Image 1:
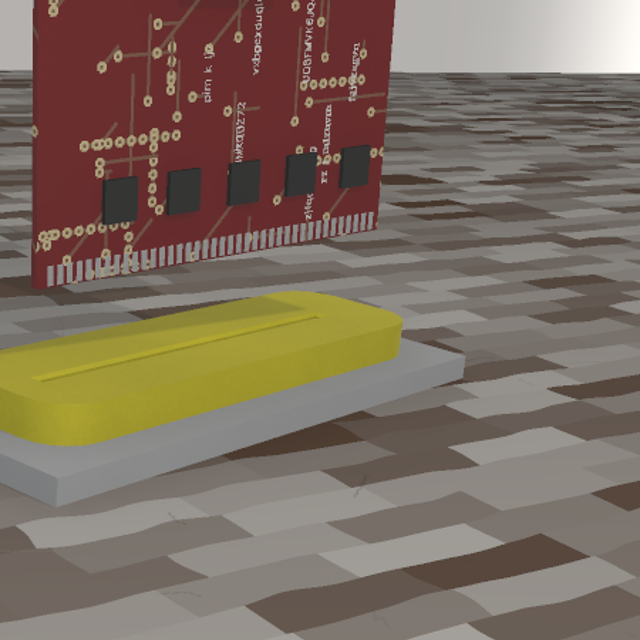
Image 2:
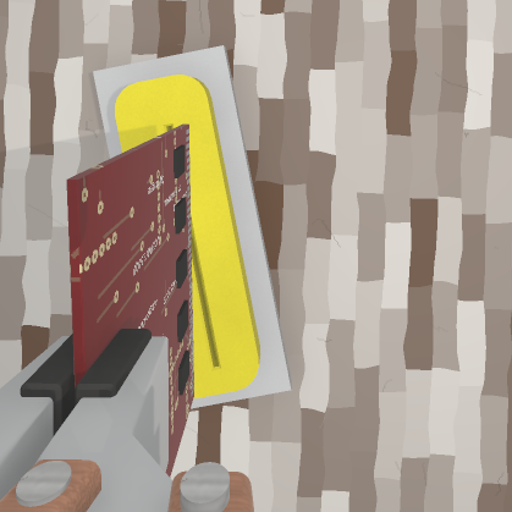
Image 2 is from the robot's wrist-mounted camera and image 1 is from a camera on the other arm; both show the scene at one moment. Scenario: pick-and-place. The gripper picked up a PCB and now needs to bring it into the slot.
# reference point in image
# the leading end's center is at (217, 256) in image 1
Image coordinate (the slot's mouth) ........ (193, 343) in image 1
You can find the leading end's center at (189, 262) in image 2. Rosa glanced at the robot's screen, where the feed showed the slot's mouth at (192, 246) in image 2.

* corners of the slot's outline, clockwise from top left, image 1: (41, 376), (311, 314), (318, 316), (49, 379)
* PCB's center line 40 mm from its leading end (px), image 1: (227, 40)
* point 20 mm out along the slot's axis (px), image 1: (202, 241)
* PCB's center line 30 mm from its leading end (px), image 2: (159, 318)
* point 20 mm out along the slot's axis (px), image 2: (175, 269)
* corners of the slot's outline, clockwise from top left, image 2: (166, 131), (172, 129), (217, 362), (212, 363)
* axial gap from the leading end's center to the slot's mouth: 0.0176 m
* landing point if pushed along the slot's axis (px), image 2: (202, 243)
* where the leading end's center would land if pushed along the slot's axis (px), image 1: (208, 347)

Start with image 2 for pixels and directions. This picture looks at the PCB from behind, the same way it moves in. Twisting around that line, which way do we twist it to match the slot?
Counterclockwise.

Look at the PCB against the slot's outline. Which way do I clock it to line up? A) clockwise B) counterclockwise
B

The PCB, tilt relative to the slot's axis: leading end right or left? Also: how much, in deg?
left, 1 degree

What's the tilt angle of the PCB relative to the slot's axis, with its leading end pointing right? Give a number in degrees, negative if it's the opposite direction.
-1

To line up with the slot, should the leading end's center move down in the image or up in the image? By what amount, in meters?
down, 0.0012 m

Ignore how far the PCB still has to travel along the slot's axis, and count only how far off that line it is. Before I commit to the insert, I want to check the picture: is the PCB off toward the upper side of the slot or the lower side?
It's off toward the upper side in the picture.

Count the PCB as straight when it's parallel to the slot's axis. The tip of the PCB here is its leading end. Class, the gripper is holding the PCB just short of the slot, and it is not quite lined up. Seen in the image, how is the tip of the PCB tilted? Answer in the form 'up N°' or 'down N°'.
up 4°

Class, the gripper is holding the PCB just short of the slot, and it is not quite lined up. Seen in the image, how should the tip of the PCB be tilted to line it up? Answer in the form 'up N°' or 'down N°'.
down 4°
